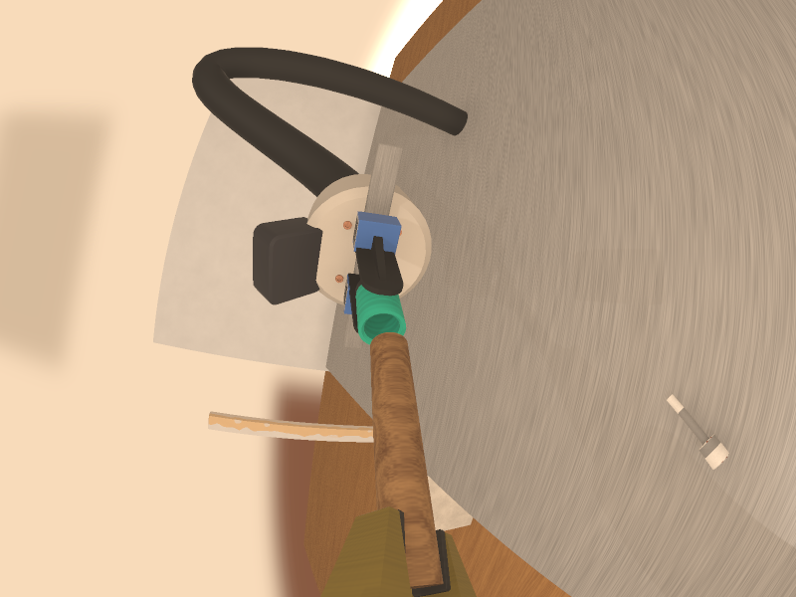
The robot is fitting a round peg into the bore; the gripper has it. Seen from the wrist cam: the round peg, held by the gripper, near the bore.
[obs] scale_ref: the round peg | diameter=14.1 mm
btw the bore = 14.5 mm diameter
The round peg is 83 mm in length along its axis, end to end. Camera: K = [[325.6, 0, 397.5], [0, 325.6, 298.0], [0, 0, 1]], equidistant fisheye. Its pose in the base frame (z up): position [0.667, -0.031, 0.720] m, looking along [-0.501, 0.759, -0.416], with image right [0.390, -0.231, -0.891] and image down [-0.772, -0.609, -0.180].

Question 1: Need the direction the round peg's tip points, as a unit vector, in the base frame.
[0.02, 0.99, -0.15]

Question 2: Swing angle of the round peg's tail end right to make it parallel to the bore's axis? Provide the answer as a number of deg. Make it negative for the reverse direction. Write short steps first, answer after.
Tip at (389, 346)
50 mm back along its center line: (400, 471)
If it were straight, that would be at (411, 470)
The difference has a component of 10.6 px left
At about 3.65 px/mm, that's 10.6 / 3.65 = 2.9 mm
Its tail end leans asin(2.9 / 50) = 3° that way, so its tip points right
Answer: 3

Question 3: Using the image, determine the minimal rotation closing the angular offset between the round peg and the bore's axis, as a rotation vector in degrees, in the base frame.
[3, 0, 1]

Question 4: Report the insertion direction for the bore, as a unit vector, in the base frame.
[0.00, 0.99, -0.10]

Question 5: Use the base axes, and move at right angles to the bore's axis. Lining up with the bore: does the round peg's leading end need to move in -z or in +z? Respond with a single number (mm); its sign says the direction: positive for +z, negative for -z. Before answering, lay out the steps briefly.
Move right ≈ -1.5 mm, along [0.48, -0.09, -0.87]
Move away from the camera ≈ 1.1 mm, along [-0.88, -0.05, -0.48]
z: -1.5 × -0.87 + 1.1 × -0.48 = 0.8 mm
Answer: 0.8

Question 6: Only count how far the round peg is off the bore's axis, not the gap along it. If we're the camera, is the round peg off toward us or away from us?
toward us

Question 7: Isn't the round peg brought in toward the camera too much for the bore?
Yes

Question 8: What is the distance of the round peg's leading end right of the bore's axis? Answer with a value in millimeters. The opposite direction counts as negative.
1.5
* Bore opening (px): (382, 329)
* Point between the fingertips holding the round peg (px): (407, 525)
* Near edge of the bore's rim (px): (380, 315)
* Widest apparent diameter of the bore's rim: 36 px
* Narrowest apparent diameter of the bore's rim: 27 px
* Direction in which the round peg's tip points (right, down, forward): [-0.08, -0.59, 0.80]
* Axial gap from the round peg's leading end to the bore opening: 11.0 mm
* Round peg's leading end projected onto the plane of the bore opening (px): (385, 326)
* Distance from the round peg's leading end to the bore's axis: 1.9 mm
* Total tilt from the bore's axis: 3 degrees
